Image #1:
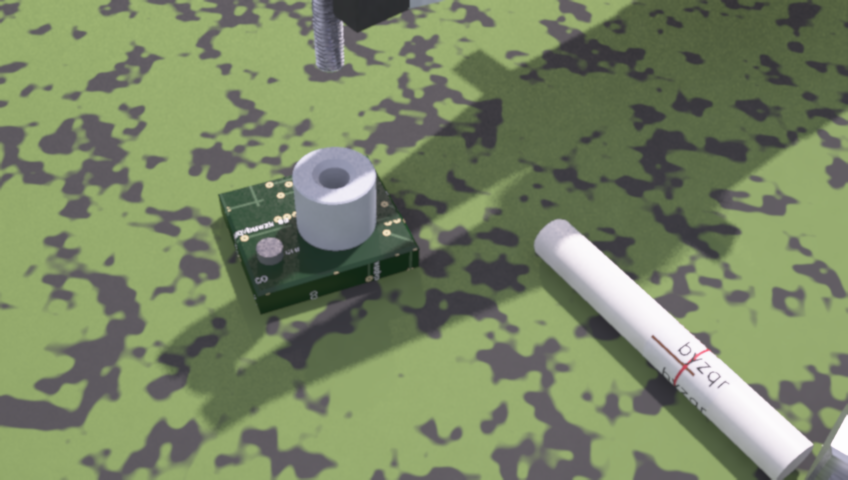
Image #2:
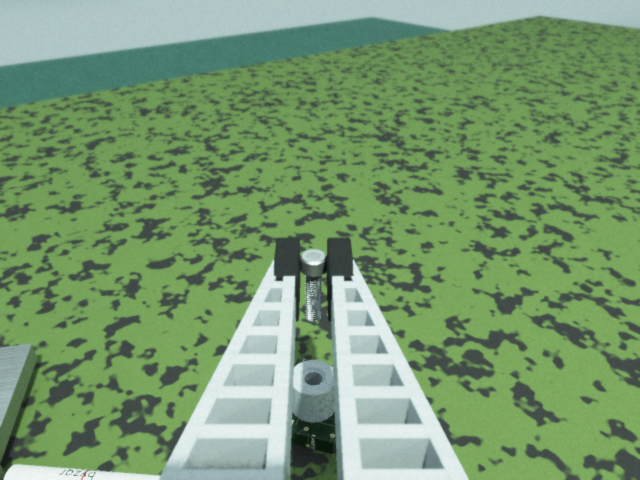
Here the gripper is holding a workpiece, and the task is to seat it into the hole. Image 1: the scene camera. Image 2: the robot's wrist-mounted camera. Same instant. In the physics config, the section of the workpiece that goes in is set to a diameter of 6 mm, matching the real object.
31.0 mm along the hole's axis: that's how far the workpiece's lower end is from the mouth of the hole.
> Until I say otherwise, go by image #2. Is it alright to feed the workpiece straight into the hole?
Yes. It's lined up and straight, so slide it straight in.

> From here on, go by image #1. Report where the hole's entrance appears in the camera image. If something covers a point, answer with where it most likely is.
[334, 173]

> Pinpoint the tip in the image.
[330, 64]

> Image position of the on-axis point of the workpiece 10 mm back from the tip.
[327, 23]

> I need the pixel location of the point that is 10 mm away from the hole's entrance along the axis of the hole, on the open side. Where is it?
[332, 141]

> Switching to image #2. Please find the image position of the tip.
[313, 316]

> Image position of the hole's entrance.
[313, 376]

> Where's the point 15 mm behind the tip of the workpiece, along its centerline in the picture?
[313, 284]

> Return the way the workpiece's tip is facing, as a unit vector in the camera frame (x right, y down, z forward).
[0.00, 0.85, 0.53]

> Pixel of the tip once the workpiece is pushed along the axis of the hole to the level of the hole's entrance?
[313, 377]

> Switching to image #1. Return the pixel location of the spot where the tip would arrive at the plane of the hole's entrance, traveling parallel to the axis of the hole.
[335, 173]

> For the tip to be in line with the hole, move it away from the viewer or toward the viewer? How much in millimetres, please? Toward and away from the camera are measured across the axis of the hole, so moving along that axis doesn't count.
toward, 0.2 mm
